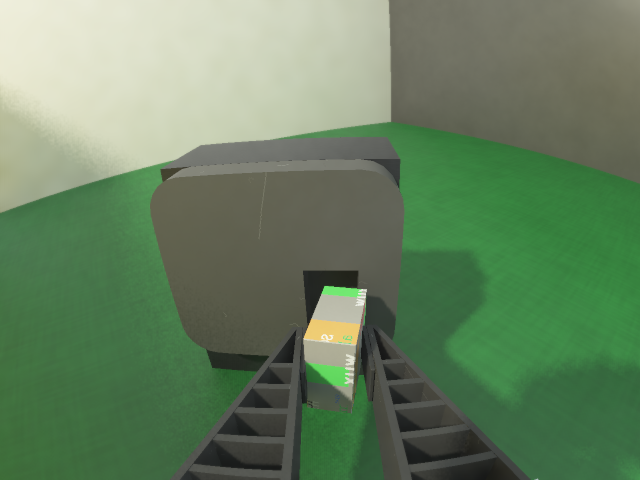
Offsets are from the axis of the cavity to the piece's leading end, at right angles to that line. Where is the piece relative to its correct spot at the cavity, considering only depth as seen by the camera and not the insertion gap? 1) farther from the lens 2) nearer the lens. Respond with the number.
1
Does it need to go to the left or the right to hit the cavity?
left
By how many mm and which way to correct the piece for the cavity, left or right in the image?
4.3 mm left
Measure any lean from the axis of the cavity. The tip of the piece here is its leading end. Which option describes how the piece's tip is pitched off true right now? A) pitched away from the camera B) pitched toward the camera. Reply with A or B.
A
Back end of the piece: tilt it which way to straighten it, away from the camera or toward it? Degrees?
Away from the camera, 4°
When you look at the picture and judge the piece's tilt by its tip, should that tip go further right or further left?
The tip should go further left.
